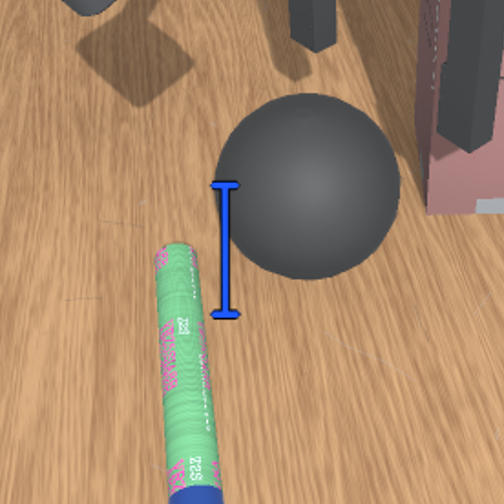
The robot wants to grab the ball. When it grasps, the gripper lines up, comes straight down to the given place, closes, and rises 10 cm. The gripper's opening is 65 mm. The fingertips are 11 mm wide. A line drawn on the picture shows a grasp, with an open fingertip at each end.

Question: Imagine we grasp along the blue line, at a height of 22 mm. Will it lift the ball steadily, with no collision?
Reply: No
